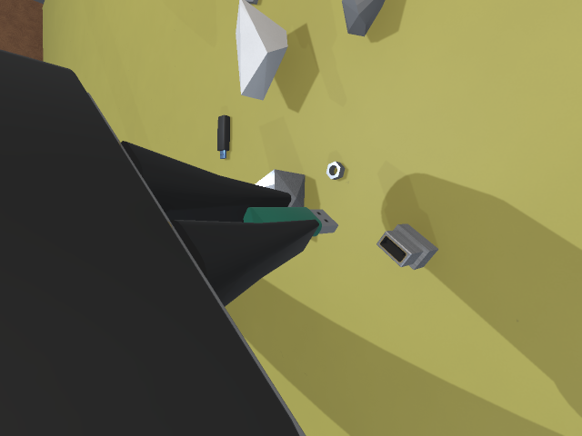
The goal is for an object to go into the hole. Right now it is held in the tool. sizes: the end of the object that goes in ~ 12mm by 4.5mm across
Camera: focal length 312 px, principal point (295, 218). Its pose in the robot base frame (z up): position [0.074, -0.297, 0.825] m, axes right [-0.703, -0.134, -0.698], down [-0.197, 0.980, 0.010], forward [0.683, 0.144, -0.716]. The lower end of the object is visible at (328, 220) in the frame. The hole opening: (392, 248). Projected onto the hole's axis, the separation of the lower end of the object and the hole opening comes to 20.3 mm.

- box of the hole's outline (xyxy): [379, 235, 406, 262]
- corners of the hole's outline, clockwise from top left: (385, 235), (406, 254), (399, 262), (379, 244)
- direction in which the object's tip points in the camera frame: [0.71, -0.02, 0.71]
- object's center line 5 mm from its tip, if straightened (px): (321, 220)
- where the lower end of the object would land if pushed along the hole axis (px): (353, 220)
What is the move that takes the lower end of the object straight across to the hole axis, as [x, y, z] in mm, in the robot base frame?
[-23.3, 8.7, 0.0]
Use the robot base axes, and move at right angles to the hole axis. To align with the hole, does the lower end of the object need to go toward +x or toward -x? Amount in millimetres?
-x, 23.3 mm
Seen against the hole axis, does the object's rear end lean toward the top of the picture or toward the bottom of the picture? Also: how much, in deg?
down, 1 degree
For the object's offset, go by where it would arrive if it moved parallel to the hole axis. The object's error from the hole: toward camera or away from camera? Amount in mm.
Away from camera, 19.5 mm.
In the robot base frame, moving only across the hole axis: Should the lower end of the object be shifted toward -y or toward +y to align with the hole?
+y
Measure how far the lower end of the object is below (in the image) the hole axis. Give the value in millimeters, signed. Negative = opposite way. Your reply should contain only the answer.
-15.4
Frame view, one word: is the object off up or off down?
up
